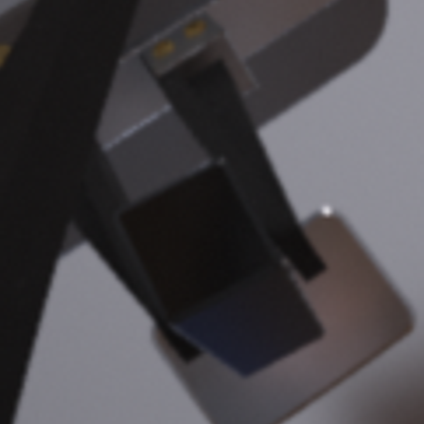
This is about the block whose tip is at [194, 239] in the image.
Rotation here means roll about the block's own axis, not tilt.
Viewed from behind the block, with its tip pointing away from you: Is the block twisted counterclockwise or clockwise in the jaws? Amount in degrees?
Counterclockwise, 6°
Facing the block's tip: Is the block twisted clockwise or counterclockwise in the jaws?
Clockwise
